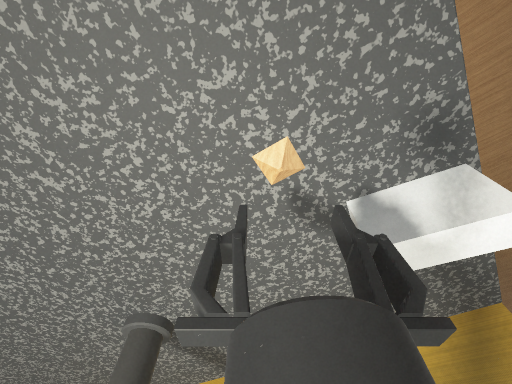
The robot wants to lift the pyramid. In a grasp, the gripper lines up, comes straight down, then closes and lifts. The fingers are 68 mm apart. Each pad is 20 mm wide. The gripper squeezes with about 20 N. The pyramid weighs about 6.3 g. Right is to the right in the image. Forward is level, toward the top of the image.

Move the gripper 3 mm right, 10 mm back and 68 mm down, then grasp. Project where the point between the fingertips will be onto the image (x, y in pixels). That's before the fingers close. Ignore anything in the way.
(284, 179)

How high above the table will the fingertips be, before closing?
10 mm

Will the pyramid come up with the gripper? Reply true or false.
false

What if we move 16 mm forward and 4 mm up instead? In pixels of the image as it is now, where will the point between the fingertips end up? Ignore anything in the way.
(292, 202)

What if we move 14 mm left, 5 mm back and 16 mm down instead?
(270, 207)
